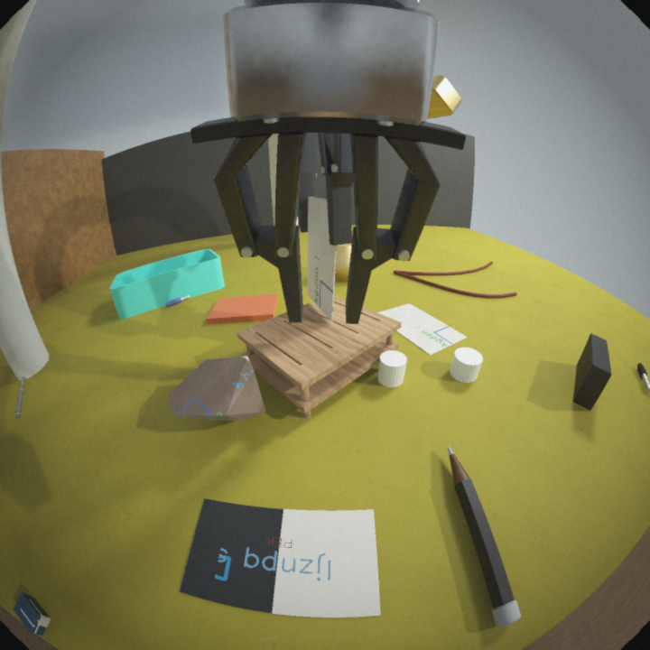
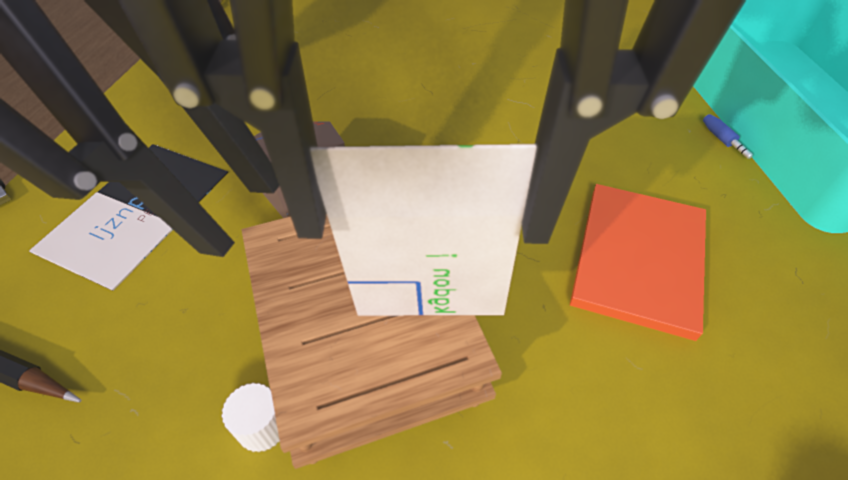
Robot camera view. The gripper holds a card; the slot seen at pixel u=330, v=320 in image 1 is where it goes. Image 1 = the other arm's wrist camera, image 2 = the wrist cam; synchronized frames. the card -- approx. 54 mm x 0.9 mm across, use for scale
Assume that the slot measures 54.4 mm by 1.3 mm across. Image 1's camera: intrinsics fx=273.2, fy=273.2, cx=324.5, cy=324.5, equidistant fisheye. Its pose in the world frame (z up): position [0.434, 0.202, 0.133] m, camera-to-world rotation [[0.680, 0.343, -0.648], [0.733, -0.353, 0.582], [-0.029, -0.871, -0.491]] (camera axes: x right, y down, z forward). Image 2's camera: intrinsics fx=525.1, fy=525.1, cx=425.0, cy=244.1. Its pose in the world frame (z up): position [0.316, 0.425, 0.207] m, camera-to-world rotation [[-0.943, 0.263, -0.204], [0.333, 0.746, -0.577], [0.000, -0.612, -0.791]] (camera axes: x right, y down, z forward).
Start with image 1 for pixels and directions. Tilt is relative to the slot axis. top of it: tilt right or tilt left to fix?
left

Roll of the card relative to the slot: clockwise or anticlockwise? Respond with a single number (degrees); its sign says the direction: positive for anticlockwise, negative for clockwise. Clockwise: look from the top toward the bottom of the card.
-20.3

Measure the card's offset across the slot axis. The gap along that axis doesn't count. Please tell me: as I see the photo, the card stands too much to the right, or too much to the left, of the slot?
Too much to the left

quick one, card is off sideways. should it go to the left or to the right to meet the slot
to the right

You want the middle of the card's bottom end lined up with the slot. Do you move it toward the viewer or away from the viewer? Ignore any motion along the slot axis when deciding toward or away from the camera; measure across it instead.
Toward

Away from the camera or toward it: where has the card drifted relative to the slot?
Away from it

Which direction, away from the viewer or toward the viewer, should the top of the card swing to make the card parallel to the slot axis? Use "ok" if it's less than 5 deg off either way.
ok

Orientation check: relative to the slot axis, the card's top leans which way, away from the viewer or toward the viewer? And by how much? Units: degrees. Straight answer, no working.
Toward, 0.7 deg
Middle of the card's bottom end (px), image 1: [318, 306]
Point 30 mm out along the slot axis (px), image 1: [330, 282]
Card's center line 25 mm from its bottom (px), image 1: [319, 278]
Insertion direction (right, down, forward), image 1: [0.03, 0.87, 0.49]
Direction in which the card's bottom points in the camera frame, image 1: [-0.03, 0.87, 0.50]
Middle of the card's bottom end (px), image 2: [430, 314]
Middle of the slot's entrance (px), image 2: [374, 320]
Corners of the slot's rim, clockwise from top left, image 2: [304, 340], [439, 299], [441, 302], [305, 343]
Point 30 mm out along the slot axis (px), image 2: [367, 275]
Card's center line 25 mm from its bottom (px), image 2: [428, 279]
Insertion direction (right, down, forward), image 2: [0.00, 0.61, 0.79]
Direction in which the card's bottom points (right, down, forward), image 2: [0.03, 0.57, 0.82]
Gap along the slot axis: 2.4 mm
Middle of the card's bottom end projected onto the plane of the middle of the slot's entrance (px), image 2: [430, 317]
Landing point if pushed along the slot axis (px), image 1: [318, 309]

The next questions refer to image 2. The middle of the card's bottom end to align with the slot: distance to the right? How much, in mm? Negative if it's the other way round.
-20.9

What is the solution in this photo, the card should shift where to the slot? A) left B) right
A
